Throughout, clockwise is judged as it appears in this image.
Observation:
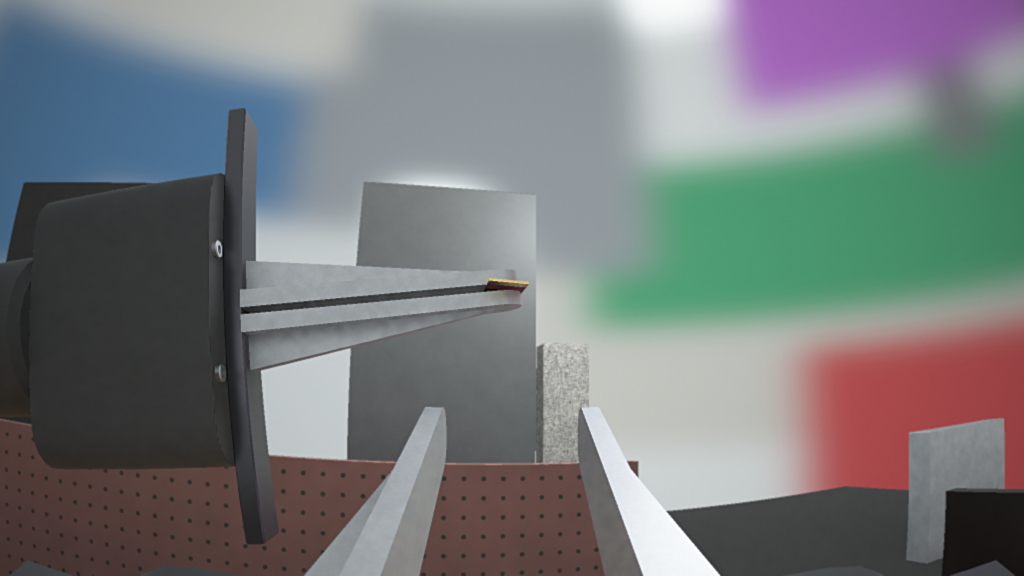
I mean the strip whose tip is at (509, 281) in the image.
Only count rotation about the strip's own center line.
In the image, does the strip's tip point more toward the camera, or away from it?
Toward

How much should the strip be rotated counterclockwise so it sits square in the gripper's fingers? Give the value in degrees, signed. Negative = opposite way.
11
